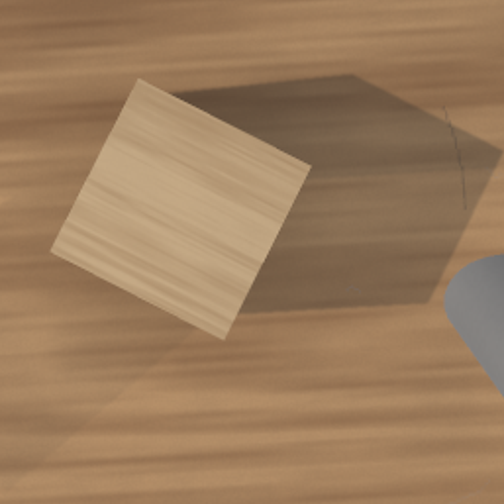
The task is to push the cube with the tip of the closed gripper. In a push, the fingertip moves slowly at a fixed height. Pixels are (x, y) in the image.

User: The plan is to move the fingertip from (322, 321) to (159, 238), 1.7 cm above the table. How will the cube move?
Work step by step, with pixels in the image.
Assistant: In the image, it goes mostly left.
The center of mass is at (178, 207).
The push's line passes below the center of mass.
Pushing left, below the center of mass, turns it clockwise.
Answer: It slides, and turns clockwise by about 45° (seen from above).
